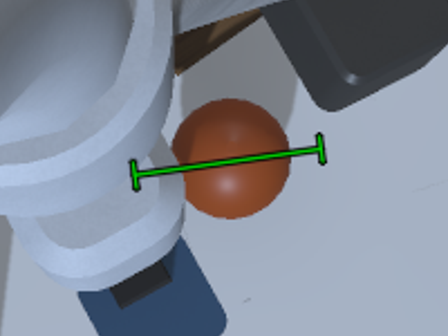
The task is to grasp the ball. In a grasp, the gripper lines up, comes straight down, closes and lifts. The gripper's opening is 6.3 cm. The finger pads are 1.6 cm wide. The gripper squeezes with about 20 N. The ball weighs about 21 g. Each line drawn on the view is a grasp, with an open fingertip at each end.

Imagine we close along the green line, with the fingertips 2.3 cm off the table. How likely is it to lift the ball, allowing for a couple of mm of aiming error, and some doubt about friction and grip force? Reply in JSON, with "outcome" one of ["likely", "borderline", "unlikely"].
{"outcome": "likely"}
